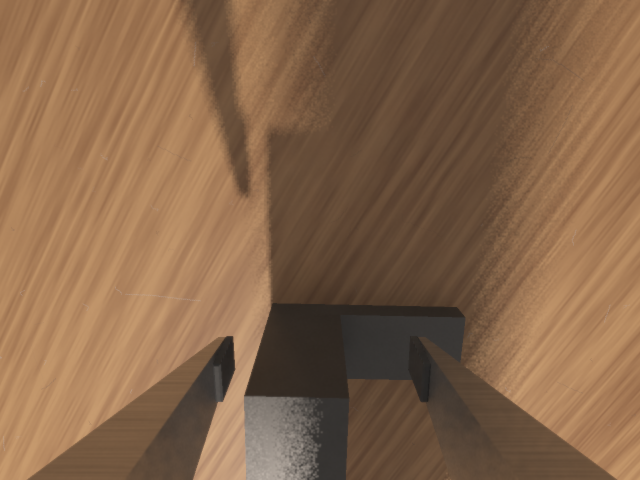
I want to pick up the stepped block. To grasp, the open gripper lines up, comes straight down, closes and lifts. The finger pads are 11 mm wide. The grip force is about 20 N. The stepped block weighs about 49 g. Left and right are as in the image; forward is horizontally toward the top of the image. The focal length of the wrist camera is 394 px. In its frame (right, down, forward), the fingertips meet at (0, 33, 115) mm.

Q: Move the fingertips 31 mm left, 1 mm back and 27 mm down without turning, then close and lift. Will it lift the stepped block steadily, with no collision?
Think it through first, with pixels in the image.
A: Open fingertips: (163, 317) and (305, 317)
Their height above the table: 15 mm
Way in: a finger hits the stepped block at (299, 411).
Answer: No.

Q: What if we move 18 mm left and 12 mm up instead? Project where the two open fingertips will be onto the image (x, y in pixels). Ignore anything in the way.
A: (156, 376) and (350, 376)

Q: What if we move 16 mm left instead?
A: (179, 351) and (353, 351)

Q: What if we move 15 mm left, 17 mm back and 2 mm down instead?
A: (190, 400) and (356, 400)

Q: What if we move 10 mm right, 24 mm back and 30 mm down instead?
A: (280, 368) and (414, 368)

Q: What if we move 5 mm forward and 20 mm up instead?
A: (215, 378) and (428, 378)

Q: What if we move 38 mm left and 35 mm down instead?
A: (153, 305) and (287, 305)
